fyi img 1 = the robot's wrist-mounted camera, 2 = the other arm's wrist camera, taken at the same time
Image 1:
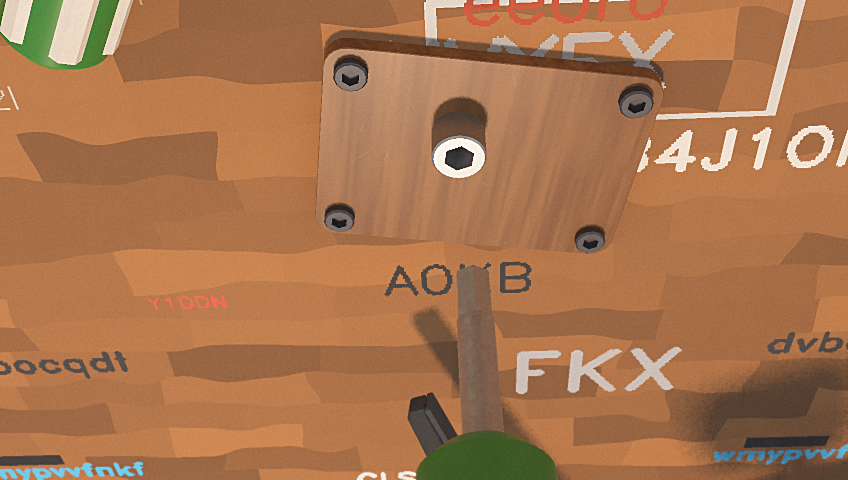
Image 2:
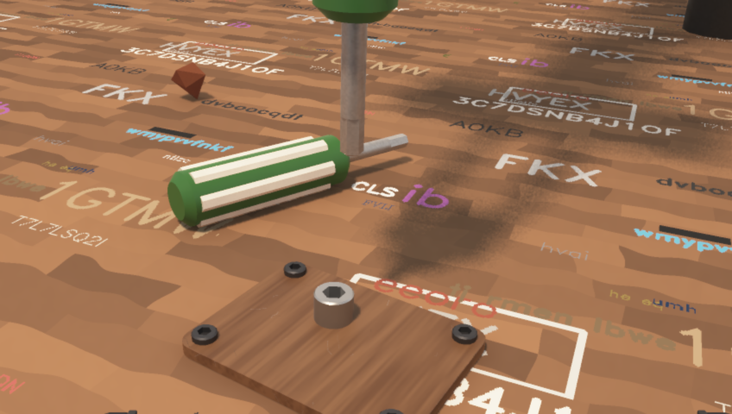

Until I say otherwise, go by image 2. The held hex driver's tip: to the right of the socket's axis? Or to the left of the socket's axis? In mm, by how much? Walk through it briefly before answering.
Tip at (351, 152), socket at (333, 292)
Gap along the axis ≈ 38.7 mm
Pushed straight in, it lands at (349, 280)
Its miss has a component of 15.0 px right
Scale that way ≈ 3.63 px/mm
Offset = 15.0 / 3.63 = 4.1 mm
=> 4.1 mm right
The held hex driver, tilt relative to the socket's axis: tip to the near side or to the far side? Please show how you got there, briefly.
Tip at (351, 152)
30 mm back along its center line: (354, 35)
If it were straight, that would be at (354, 33)
The difference has a component of 1.0 px to the near side
At about 0.97 px/mm, that's 1.0 / 0.97 = 1.0 mm
Its tail end leans asin(1.0 / 30) = 2° that way, so its tip points to the far side
=> Far side
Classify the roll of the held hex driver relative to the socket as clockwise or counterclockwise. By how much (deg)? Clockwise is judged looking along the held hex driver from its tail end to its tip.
7° counterclockwise
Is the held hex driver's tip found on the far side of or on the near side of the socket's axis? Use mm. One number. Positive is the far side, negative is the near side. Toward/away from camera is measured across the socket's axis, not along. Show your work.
Image 2: tip at (351, 152), socket at (333, 292)
Image 1: tip at (472, 275), socket at (459, 158)
Let g be the gap along the axis, d the offset away from image 2's camera, and s the offset to the right in image 2
s ≈ 4.1 mm
In image 2 it looks 35.4 mm out along the axis: 0.83 g + 0.56 d - 0.01 s = 35.4
In image 1 it looks 19.4 mm out along the axis: 0.64 g - 0.7 d - 0.31 s = 19.4
Solving: g = 38.7 mm, d = 5.9 mm
=> 5.9
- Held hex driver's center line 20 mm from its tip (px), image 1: (478, 373)
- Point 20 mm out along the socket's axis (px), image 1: (462, 228)
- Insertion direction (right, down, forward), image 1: [0.00, -0.70, 0.71]
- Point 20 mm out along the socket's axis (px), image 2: (334, 227)
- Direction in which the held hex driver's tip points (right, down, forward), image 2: [-0.03, 0.88, 0.48]
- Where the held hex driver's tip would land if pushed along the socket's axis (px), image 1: (465, 130)
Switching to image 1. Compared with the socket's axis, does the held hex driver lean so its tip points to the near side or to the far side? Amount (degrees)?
2° to the near side
